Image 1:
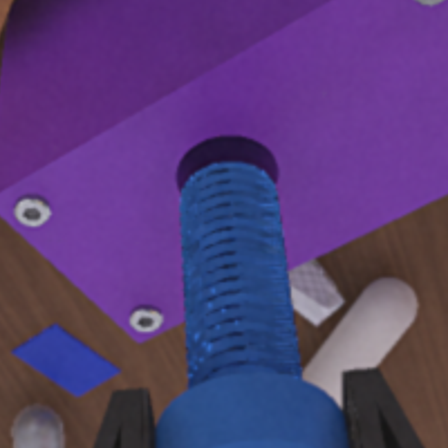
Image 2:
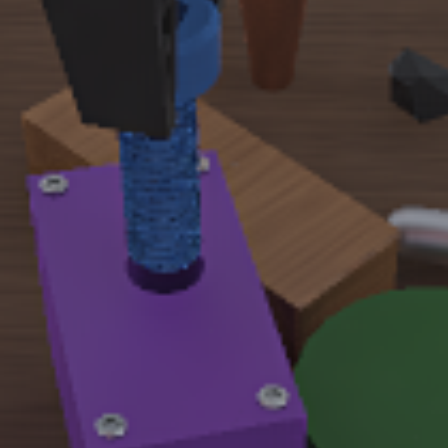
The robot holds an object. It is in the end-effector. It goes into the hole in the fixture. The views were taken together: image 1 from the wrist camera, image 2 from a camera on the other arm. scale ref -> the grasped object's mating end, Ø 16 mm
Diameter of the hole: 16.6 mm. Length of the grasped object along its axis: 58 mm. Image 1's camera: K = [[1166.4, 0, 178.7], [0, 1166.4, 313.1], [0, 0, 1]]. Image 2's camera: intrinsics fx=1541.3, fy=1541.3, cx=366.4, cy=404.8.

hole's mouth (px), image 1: (227, 176)
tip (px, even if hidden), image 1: (228, 198)
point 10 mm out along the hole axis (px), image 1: (231, 217)
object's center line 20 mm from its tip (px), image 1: (236, 288)
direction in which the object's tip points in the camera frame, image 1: [-0.03, -0.73, 0.68]
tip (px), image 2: (164, 247)
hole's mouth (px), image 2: (165, 266)
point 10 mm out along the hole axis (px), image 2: (163, 231)
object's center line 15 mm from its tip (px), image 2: (161, 193)
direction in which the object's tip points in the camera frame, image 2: [-0.06, 0.65, 0.75]
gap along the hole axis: 5.4 mm
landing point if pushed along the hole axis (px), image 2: (165, 266)
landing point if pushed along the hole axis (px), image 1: (226, 175)
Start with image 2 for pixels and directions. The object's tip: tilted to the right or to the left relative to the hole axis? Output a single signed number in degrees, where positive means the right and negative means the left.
0
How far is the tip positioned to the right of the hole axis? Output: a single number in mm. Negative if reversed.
0.1
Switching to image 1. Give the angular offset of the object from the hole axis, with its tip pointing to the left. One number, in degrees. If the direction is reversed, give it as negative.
0
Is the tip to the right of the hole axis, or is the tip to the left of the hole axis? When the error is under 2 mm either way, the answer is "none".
none
